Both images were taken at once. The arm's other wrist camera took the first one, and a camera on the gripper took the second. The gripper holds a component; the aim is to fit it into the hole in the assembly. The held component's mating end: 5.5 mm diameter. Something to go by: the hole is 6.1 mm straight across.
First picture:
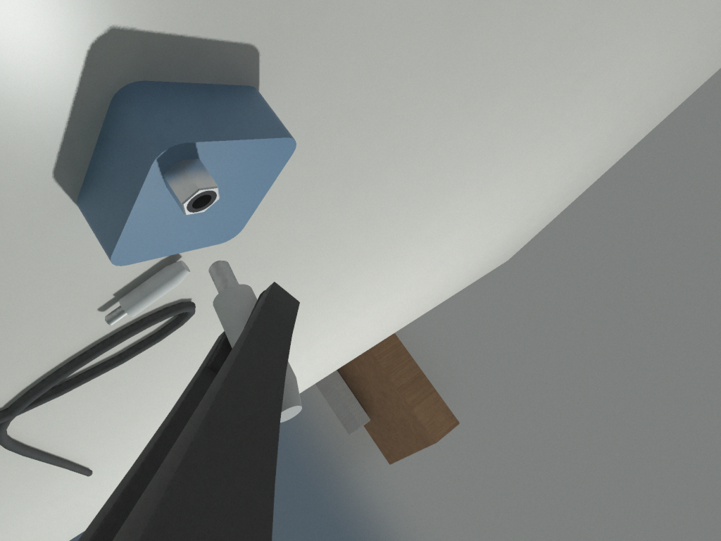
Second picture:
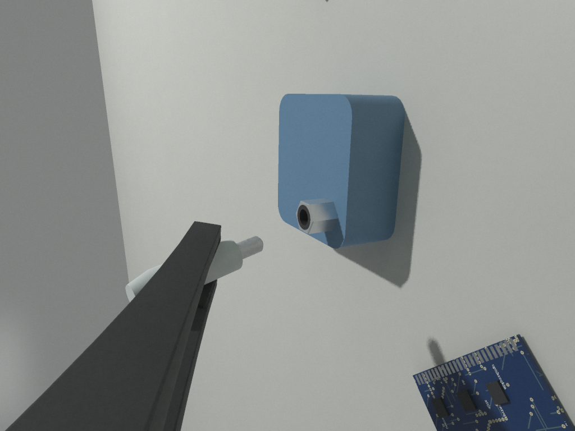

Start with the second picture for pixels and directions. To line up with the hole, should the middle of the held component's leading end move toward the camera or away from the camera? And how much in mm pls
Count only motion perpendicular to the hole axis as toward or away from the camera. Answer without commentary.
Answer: away, 9 mm

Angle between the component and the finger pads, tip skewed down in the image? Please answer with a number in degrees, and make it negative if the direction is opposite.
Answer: -3

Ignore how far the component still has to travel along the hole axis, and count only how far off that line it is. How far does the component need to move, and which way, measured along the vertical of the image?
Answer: 7 mm toward the top

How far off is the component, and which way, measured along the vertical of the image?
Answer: 7 mm toward the bottom

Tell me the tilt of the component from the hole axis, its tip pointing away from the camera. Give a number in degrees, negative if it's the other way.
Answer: 11

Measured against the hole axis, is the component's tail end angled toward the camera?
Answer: yes

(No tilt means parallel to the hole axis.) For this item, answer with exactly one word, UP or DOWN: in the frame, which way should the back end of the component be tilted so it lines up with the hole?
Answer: UP

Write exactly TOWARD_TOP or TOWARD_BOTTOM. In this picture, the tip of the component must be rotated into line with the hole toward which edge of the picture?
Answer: TOWARD_BOTTOM

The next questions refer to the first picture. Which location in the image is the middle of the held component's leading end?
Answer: (217, 265)

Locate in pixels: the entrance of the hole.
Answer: (201, 201)

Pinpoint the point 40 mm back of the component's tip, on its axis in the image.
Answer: (279, 396)

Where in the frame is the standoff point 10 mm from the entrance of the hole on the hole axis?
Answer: (219, 228)

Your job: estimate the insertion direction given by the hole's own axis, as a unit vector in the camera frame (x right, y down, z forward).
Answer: [-0.57, -0.79, 0.23]

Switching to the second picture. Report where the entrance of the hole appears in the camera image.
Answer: (303, 217)

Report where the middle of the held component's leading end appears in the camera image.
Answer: (259, 242)

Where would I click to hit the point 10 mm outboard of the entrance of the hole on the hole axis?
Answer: (280, 220)

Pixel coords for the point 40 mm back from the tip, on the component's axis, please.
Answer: (147, 289)

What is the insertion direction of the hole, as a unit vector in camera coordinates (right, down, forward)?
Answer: [0.88, -0.11, 0.46]

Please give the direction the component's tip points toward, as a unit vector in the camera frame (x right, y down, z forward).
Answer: [0.74, -0.28, 0.62]

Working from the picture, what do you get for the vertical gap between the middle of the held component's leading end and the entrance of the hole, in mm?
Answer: 23 mm

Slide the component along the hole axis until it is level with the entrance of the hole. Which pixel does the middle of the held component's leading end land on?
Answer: (318, 233)

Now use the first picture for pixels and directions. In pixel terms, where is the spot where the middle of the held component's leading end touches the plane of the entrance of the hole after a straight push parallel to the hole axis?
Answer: (173, 198)
